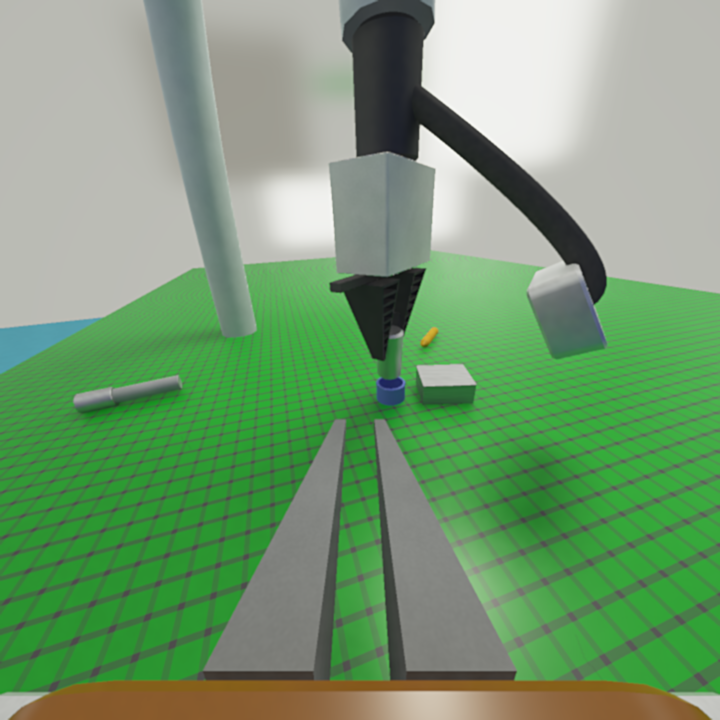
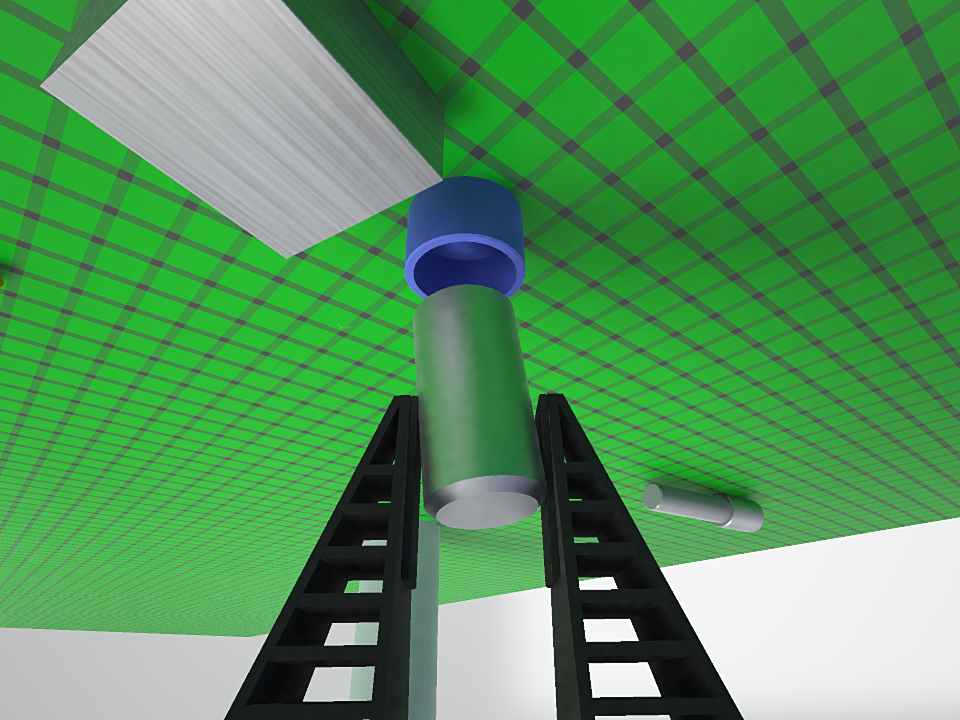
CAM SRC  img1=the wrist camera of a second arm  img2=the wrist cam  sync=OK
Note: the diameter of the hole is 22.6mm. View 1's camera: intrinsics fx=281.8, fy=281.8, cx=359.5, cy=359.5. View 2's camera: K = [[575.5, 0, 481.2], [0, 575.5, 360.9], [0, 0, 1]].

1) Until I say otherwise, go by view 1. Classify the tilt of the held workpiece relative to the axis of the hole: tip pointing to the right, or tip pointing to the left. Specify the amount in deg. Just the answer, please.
2° left

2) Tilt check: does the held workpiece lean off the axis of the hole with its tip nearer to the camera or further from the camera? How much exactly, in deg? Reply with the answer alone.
7° further

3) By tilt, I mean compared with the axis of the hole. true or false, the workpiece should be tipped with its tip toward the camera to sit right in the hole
true

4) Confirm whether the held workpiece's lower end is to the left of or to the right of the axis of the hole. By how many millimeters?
1.6 mm left

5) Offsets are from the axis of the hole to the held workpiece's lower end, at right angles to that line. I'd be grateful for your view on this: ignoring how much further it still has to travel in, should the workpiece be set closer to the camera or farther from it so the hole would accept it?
closer

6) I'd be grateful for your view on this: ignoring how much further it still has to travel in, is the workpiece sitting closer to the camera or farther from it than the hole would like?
farther
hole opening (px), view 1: (390, 382)
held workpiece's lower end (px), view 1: (388, 373)
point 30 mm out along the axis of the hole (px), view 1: (390, 352)
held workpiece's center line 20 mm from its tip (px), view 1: (389, 355)
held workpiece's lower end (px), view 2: (463, 311)
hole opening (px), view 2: (465, 276)
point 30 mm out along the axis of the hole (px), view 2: (465, 399)
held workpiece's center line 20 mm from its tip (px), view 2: (472, 390)
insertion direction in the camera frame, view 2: [-0.01, -0.87, 0.49]
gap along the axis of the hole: 8.0 mm
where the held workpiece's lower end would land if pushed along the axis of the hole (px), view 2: (463, 282)
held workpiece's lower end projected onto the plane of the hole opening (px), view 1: (388, 381)

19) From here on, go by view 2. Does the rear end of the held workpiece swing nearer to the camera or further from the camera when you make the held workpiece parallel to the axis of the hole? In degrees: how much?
5° further

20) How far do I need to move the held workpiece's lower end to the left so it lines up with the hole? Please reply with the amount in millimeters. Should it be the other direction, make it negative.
-0.4

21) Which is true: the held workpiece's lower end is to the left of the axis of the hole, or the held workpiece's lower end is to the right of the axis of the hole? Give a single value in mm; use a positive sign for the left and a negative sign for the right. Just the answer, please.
0.4
